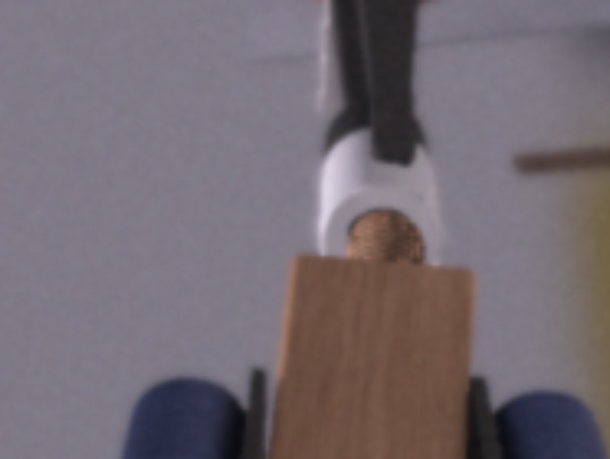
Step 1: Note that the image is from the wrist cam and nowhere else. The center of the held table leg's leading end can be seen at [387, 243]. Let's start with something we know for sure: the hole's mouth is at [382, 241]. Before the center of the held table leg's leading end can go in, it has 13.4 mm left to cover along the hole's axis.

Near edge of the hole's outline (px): [379, 207]
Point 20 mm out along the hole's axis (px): [387, 315]
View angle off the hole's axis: 27 deg
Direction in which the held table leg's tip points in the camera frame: [0.08, -0.37, 0.93]
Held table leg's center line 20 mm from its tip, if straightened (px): [393, 326]
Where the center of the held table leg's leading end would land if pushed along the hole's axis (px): [383, 199]
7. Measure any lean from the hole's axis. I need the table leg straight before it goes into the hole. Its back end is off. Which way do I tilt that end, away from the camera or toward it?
Toward the camera.
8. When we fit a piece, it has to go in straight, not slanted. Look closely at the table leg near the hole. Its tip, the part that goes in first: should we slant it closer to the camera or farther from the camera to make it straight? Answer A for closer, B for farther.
B
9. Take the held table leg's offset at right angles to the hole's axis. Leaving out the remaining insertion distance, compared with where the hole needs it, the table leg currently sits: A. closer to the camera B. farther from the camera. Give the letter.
A
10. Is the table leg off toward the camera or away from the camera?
toward the camera
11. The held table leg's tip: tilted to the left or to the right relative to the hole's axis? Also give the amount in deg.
Right, 5 deg
